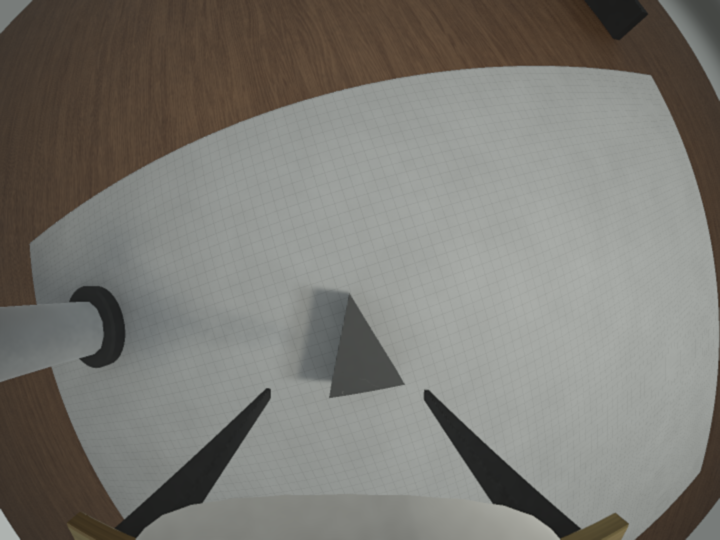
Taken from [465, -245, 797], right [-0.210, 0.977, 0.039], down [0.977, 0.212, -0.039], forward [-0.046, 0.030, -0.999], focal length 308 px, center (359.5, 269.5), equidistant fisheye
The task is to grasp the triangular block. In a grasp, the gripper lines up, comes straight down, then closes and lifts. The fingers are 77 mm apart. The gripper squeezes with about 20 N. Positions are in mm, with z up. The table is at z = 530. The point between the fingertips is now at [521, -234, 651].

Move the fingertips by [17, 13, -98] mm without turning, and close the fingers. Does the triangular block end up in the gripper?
Yes
